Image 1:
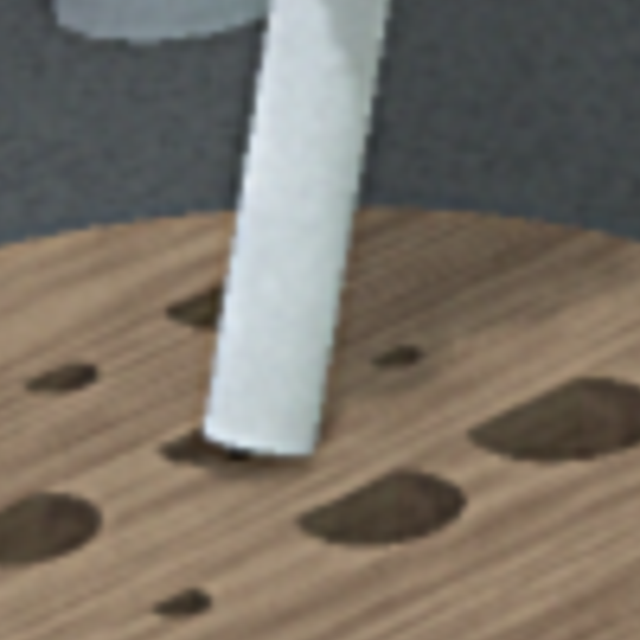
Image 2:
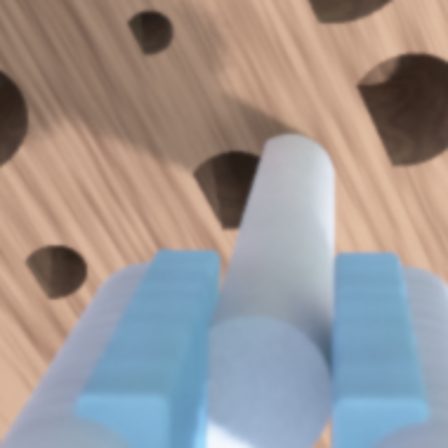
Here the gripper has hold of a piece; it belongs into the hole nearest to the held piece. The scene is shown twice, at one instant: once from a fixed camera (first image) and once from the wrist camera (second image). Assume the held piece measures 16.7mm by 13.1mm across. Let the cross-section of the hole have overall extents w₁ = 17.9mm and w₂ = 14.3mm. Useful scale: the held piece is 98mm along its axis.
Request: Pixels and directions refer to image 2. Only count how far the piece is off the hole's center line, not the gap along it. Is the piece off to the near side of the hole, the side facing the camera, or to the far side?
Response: near
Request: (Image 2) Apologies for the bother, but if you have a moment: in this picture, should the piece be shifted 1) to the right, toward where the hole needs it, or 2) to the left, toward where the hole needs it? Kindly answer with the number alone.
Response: 2
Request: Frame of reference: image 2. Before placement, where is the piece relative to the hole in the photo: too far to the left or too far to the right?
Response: It's too far to the right.
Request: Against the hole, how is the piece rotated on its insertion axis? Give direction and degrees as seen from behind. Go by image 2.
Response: Clockwise 24°
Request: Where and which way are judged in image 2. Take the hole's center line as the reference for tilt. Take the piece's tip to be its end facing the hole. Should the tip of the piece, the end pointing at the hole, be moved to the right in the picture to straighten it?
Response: No
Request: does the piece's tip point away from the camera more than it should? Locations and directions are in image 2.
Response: yes
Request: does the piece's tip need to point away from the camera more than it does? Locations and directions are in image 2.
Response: no
